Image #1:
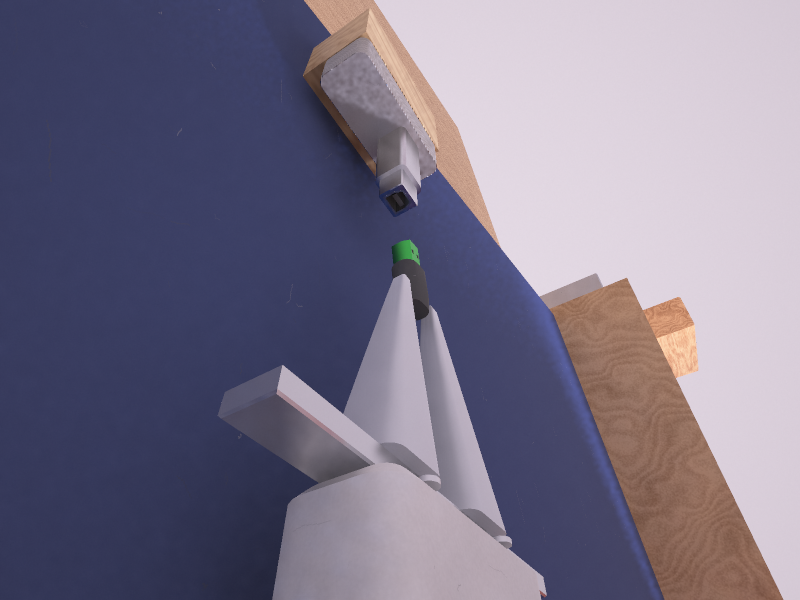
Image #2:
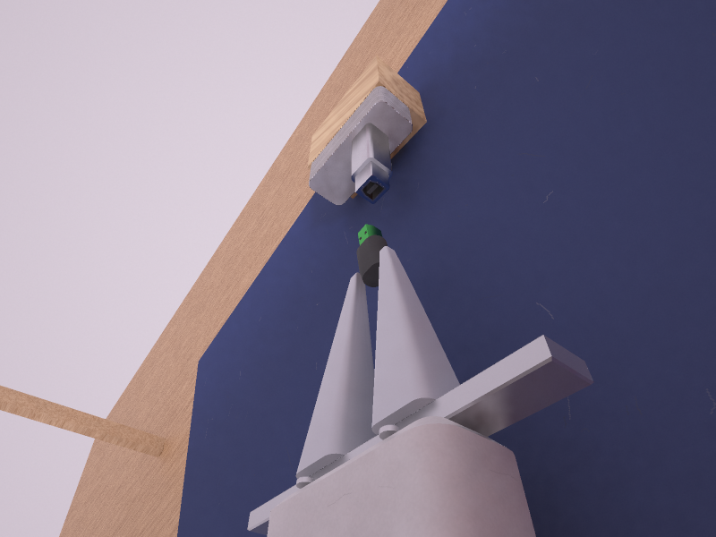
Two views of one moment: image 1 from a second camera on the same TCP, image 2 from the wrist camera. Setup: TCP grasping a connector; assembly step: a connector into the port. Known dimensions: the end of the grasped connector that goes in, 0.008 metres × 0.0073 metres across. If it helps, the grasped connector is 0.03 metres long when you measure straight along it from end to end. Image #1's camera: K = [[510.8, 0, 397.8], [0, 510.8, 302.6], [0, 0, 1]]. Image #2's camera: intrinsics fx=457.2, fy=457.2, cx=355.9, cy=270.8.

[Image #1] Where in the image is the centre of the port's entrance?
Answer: (398, 201)
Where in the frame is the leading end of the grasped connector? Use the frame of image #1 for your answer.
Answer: (405, 247)
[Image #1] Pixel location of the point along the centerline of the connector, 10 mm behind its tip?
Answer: (407, 266)
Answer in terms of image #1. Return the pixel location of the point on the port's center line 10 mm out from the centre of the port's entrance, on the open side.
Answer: (398, 213)
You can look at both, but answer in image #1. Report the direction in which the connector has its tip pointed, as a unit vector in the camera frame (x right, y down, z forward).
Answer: [-0.08, -0.76, 0.65]
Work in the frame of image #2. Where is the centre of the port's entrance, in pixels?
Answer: (372, 190)
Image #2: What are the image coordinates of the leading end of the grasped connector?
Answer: (368, 232)
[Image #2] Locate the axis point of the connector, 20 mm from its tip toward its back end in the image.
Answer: (373, 259)
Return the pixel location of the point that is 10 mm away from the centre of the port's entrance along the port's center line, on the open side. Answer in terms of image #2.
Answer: (372, 201)
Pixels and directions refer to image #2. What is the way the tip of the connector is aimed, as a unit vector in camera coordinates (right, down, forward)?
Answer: [-0.09, -0.59, 0.80]
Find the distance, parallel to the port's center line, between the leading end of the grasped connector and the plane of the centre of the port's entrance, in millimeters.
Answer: 36.2 mm
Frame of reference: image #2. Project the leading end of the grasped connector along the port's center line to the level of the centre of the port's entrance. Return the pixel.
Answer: (367, 186)
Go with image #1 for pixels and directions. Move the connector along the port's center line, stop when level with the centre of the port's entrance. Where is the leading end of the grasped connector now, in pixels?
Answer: (404, 197)
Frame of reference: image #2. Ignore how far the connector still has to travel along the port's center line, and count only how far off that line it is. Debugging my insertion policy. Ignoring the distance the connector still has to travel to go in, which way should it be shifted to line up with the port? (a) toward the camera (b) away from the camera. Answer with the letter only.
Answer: b
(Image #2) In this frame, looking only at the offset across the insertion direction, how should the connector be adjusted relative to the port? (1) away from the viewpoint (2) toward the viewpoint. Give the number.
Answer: 1
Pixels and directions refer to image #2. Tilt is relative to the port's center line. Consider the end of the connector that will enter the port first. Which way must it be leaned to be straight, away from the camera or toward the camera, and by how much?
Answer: Toward the camera, 6°
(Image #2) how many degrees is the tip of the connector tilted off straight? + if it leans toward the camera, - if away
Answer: -6°
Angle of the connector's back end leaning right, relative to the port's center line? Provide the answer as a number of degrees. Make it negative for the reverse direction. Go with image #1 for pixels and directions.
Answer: 4
